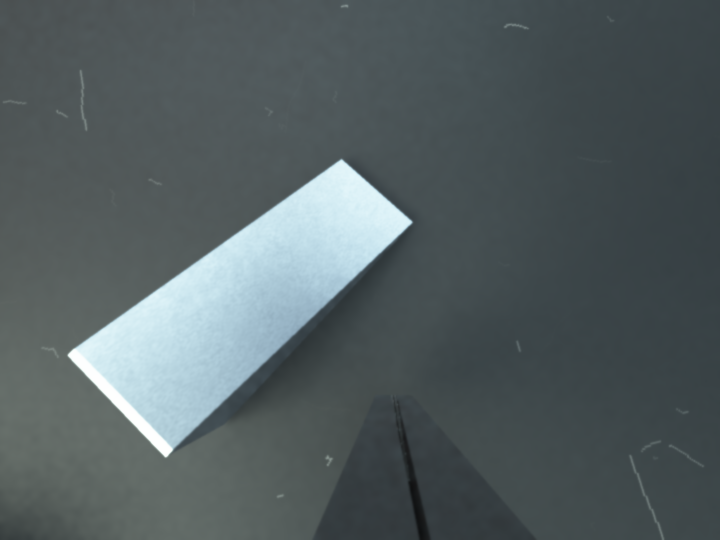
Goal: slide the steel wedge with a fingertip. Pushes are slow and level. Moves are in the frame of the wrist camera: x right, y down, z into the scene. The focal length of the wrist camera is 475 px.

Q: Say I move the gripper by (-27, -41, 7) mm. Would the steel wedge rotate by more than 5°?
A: Yes

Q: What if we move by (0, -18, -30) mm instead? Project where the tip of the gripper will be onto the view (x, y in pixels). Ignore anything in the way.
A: (402, 361)
